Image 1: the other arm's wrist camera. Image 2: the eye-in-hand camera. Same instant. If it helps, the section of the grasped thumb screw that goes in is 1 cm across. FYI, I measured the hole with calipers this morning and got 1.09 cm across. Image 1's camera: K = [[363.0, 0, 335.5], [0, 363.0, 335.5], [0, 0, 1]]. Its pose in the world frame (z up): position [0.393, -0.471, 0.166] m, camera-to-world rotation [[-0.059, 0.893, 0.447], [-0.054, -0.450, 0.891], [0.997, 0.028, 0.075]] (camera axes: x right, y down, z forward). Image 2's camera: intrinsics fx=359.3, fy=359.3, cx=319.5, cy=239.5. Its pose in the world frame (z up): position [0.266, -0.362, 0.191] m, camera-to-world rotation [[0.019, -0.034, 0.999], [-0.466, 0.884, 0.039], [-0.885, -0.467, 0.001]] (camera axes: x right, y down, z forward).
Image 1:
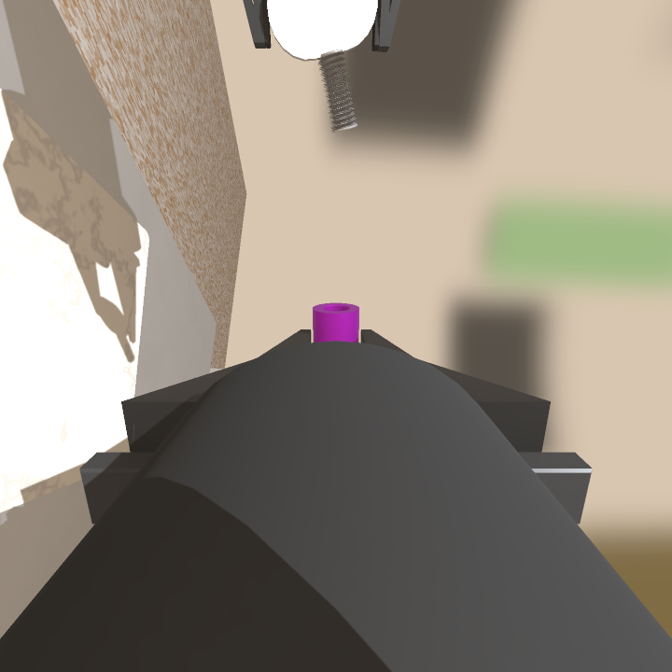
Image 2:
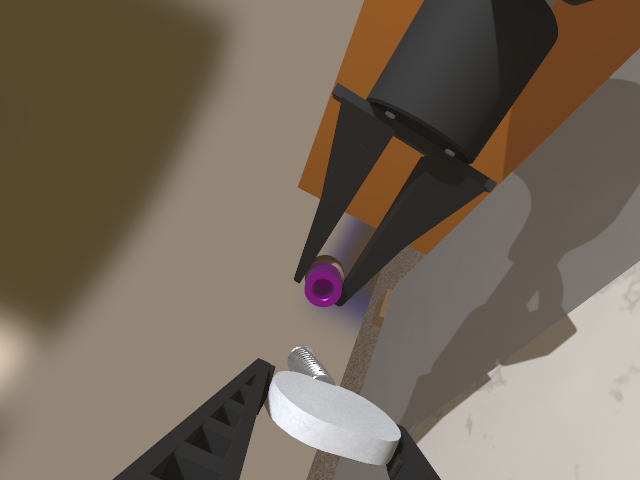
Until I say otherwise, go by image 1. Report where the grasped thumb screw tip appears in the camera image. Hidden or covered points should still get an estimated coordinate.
[344, 129]
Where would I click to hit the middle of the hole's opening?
[335, 307]
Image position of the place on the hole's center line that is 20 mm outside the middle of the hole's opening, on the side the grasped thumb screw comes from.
[335, 258]
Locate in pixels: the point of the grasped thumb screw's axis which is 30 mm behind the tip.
[325, 25]
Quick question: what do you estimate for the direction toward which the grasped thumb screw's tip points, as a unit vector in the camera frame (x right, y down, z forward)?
[0.22, 0.82, 0.53]
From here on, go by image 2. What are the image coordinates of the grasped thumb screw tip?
[301, 359]
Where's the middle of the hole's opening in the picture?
[323, 289]
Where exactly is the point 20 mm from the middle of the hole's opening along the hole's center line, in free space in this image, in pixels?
[321, 304]
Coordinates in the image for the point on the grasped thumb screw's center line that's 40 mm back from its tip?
[340, 428]
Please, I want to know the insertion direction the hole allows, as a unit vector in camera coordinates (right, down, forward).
[0.05, -0.20, 0.98]
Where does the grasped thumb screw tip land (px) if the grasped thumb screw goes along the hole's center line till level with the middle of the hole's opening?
[314, 292]
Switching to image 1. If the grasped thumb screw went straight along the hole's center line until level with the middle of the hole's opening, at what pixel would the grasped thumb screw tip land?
[343, 305]
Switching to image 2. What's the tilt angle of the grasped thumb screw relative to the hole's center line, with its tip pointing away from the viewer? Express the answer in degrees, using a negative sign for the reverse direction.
10
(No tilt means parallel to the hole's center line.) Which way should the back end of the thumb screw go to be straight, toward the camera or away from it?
Away from the camera, by 10°.
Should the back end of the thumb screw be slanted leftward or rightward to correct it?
It should be slanted leftward.
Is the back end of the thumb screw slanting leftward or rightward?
It slants rightward.
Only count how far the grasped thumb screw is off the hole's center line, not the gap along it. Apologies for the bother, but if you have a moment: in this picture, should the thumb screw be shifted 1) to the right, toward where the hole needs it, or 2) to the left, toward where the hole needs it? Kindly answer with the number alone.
1
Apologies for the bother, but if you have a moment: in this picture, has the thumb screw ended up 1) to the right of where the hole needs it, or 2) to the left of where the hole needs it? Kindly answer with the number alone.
2
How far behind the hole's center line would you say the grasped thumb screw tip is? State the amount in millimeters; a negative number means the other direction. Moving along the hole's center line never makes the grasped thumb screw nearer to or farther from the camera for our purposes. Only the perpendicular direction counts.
2
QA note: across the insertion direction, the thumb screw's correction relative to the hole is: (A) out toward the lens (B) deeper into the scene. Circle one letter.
A
